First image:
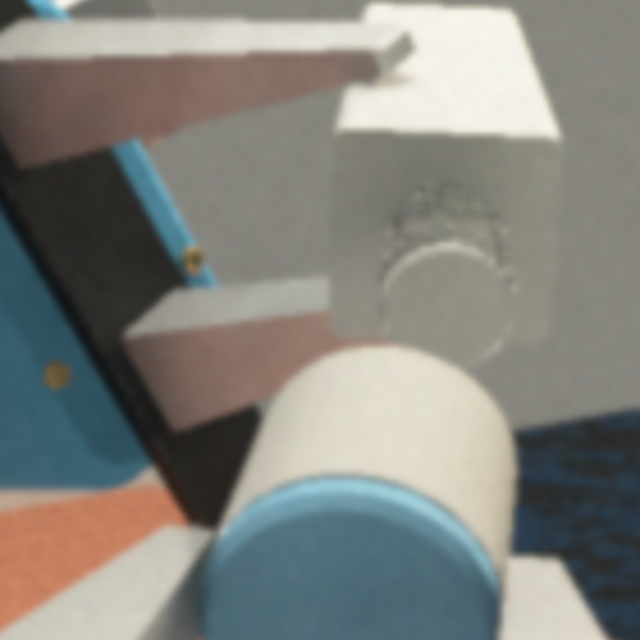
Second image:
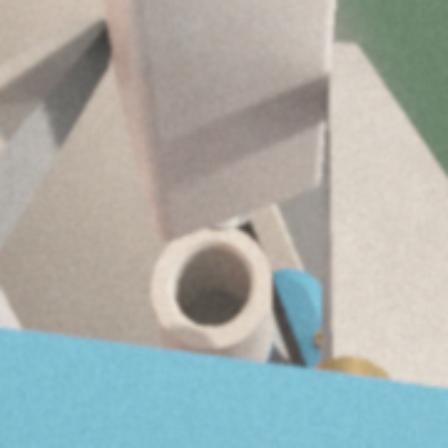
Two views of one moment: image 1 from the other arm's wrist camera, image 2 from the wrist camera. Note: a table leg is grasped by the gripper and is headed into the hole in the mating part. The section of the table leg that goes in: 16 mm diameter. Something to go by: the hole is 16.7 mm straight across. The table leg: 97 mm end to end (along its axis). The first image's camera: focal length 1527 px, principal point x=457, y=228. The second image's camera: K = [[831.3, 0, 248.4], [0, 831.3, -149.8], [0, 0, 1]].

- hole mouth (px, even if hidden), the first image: x=386, y=463
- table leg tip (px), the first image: x=447, y=310
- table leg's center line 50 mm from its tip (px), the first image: x=440, y=168
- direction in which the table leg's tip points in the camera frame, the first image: [0.03, 0.36, -0.93]
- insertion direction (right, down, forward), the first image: [-0.08, 0.37, -0.93]
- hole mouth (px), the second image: x=211, y=283
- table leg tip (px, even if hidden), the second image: x=219, y=192
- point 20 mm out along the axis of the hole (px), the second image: x=207, y=235
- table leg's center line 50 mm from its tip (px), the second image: x=211, y=49
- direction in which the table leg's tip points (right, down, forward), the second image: [0.00, 0.72, 0.69]
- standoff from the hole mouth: 28 mm
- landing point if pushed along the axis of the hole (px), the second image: x=224, y=261
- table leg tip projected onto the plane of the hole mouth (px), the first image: x=423, y=430

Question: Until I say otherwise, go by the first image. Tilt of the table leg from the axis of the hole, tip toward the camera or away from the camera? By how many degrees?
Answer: toward, 2°

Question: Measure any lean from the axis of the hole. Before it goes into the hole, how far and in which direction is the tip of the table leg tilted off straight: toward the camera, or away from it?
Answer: 2° toward the camera

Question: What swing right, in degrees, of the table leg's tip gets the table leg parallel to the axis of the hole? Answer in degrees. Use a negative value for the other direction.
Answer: -6

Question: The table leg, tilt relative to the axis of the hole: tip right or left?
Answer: right

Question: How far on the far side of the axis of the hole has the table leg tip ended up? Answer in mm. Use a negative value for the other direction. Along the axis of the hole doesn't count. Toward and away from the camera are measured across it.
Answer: -4
